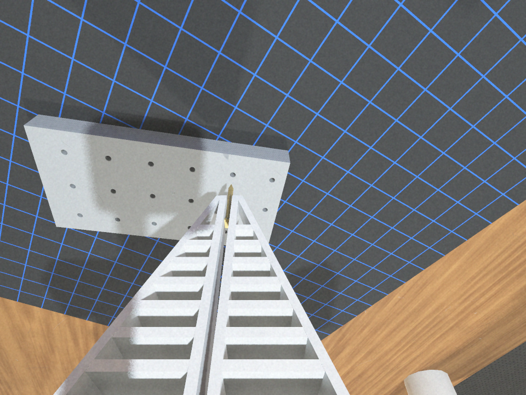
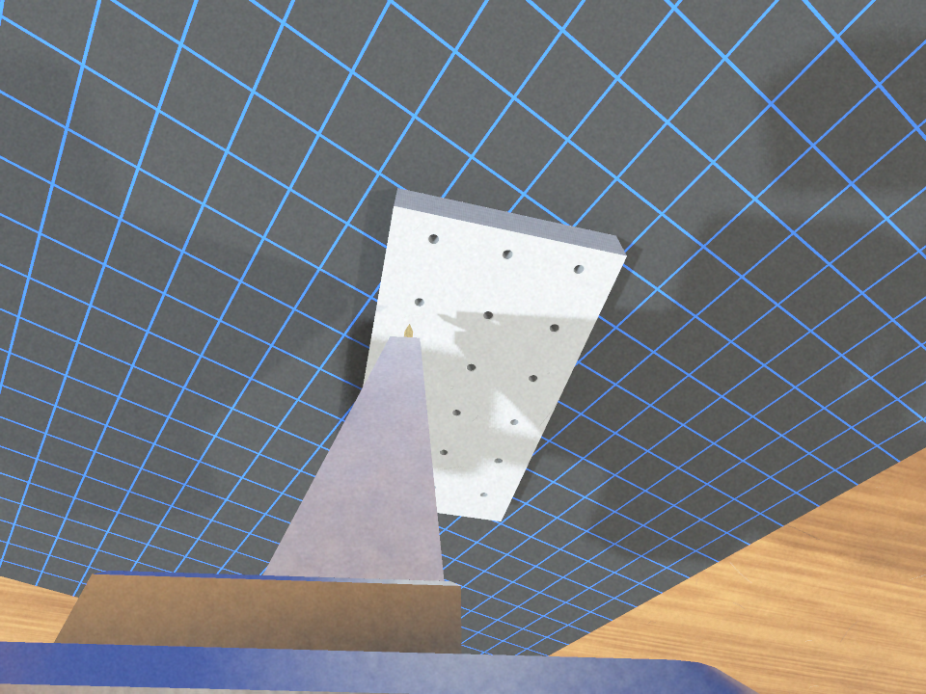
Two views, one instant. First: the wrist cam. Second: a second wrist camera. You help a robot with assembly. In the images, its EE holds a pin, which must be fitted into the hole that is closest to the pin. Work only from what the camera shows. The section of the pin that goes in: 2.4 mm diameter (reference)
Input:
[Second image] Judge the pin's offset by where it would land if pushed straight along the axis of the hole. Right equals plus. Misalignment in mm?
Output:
-2.1 mm
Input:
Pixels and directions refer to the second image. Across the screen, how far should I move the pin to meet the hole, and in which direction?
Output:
2.1 mm to the right
